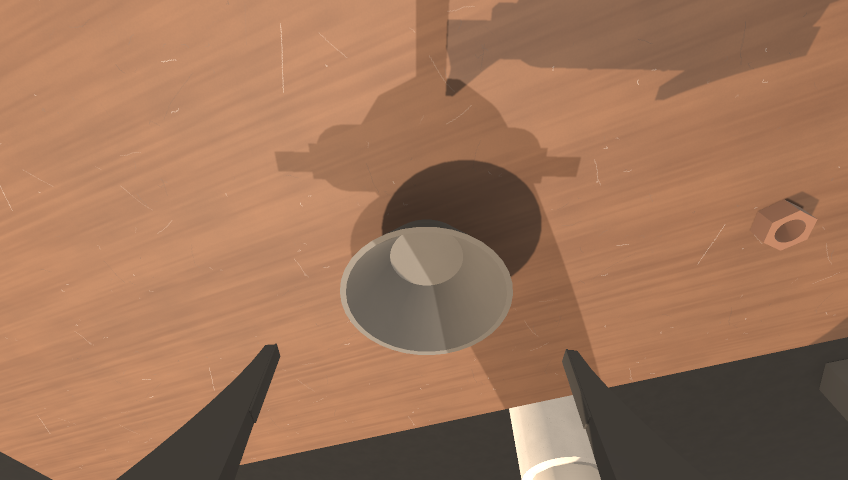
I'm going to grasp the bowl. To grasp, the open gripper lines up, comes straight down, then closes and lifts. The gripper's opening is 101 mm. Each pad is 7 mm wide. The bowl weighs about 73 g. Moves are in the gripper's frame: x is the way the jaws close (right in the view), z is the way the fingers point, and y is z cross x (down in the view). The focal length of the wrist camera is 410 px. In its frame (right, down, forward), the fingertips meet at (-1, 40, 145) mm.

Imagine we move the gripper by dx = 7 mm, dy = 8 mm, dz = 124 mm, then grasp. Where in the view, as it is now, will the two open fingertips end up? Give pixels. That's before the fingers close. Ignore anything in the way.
(353, 197) and (518, 201)

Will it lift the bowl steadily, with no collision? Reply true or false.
false

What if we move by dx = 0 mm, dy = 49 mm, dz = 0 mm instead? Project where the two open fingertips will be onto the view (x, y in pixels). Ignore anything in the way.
(300, 426) and (539, 431)

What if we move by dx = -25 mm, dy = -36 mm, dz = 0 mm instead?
(174, 269) and (506, 275)

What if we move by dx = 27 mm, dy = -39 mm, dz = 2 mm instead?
(346, 261) and (678, 267)

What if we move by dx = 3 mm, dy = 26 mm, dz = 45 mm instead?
(322, 311) and (532, 315)
